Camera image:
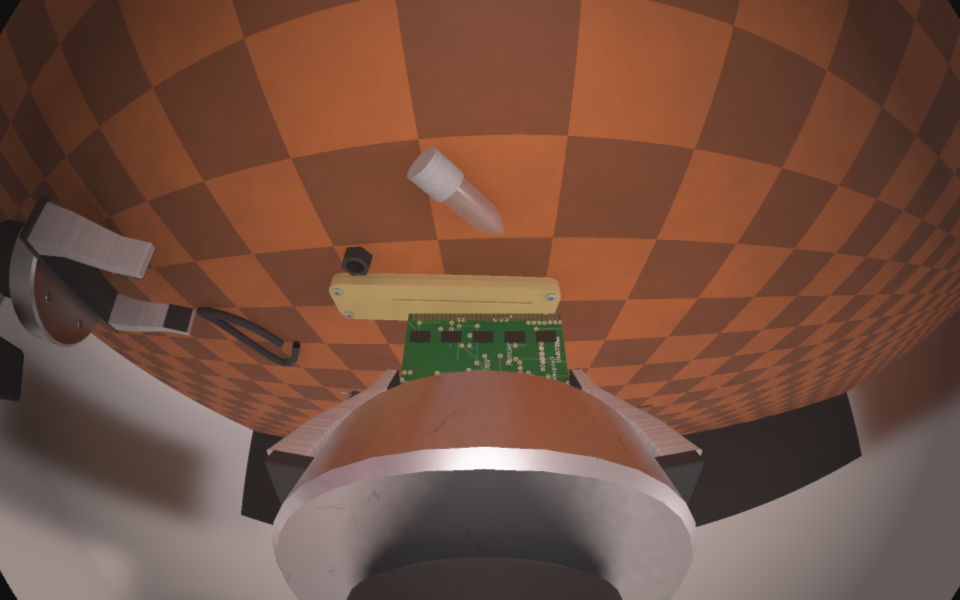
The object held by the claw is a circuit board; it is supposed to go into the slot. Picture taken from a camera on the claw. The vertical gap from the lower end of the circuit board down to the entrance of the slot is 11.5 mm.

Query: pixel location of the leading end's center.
x=484, y=314
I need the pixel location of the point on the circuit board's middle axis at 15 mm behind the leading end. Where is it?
x=484, y=342
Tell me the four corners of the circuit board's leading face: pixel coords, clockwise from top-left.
x=411, y=313, x=557, y=313, x=556, y=314, x=412, y=315
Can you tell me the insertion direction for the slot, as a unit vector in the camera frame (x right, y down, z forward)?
[0.00, -0.83, 0.55]
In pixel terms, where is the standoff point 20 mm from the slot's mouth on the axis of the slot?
x=459, y=337
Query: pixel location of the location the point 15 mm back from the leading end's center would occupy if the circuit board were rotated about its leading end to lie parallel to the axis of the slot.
x=484, y=343
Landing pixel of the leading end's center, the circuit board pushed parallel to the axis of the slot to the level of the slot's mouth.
x=484, y=293
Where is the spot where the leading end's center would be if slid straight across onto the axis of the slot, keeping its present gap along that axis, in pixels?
x=460, y=321
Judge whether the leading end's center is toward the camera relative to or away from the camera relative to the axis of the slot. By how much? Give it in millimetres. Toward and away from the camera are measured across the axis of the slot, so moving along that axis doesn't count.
7.6 mm toward
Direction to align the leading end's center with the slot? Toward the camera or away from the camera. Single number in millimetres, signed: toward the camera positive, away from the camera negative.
-7.6
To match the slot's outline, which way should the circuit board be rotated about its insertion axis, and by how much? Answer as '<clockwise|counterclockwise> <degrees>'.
clockwise 3
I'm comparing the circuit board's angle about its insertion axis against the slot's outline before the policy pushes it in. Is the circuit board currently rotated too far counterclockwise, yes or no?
Yes.
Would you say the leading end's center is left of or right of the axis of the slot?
Right
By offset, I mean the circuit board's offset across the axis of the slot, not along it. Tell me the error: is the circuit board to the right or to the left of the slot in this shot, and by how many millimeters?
To the right, 11.4 millimeters
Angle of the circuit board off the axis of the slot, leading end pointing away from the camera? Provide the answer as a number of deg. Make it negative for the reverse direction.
1
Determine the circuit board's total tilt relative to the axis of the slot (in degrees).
1
